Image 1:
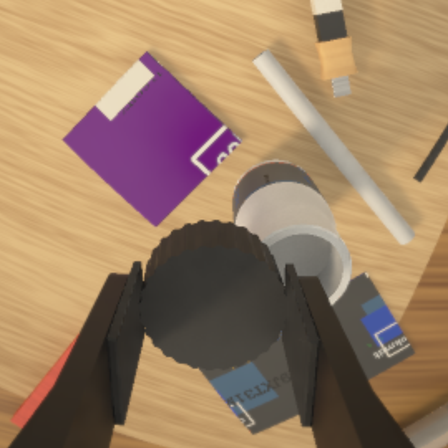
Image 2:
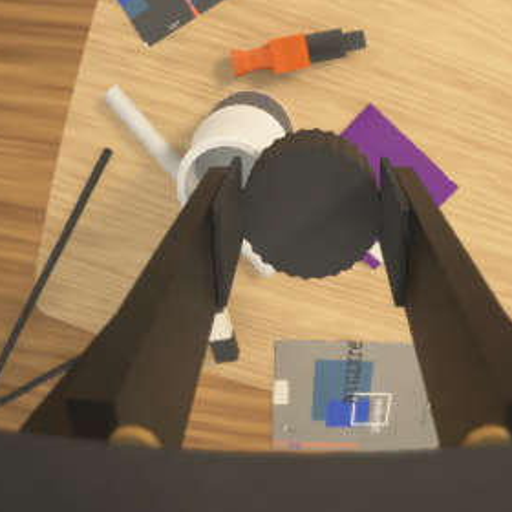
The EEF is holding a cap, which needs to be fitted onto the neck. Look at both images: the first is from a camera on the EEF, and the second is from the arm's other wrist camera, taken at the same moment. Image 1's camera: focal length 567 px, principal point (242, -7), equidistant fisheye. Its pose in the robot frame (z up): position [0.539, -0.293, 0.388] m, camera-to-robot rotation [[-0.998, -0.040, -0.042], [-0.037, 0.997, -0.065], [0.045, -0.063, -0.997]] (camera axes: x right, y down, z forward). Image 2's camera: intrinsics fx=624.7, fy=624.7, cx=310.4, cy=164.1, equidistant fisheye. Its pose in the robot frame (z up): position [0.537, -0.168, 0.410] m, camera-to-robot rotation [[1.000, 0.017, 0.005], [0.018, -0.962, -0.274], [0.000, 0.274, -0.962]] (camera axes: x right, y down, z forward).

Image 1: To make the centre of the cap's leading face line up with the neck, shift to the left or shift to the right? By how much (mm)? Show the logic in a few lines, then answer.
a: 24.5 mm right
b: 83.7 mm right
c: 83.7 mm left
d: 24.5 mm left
Leading end at (211, 279), neck at (300, 273)
Gap along the axis ≈ 3.4 mm
Pushed straight on, it lands at (211, 274)
Its miss has a component of 87.6 px to the left
Scale that way ≈ 3.57 px/mm
Offset = 87.6 / 3.57 = 24.5 mm
Answer: a
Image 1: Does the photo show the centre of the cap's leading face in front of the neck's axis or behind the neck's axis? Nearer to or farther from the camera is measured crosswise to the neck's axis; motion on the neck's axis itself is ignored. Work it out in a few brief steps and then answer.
Image 1: leading end at (211, 279), neck at (300, 273)
Image 2: leading end at (312, 191), neck at (226, 187)
Let g be the gap along the axis, d the offset away from image 1's camera, and s the offset to the right in image 1
s ≈ -24.5 mm
In image 1 it looks -5.8 mm out along the axis: 0.44 g + 0.88 d + 0.15 s = -5.8
In image 2 it looks -8.4 mm out along the axis: 0.34 g - 0.79 d + 0.52 s = -8.4
Solving: g = 3.3 mm, d = -4.1 mm
Answer: in front
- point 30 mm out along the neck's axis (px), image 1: (317, 323)
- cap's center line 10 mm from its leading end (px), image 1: (212, 295)
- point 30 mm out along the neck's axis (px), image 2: (211, 225)
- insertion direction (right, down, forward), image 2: [0.00, -0.27, 0.96]
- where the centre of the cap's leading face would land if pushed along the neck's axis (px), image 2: (312, 187)
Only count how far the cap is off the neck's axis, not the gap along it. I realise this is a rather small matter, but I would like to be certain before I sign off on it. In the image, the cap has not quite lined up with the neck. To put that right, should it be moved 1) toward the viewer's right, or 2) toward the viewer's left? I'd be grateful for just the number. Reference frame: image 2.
2
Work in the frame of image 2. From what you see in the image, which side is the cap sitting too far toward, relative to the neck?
The right
